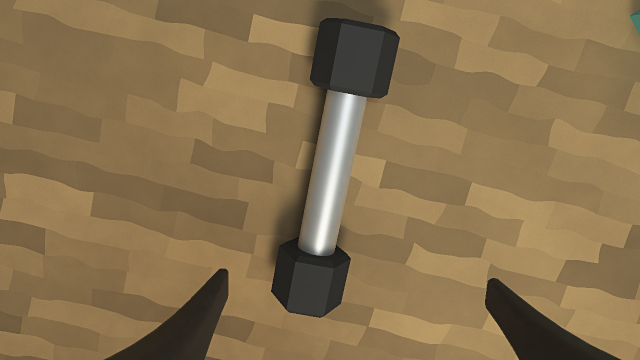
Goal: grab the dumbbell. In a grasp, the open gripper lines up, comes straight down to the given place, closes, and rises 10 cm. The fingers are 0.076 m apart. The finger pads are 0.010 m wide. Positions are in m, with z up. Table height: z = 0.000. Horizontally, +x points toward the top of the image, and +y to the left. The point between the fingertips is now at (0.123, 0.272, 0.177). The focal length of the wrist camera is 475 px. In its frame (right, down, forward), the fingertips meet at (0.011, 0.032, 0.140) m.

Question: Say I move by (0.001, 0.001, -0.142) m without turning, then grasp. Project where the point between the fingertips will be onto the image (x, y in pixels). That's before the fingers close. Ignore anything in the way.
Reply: (338, 173)

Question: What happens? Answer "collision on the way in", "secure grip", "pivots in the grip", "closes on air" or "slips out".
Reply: closes on air
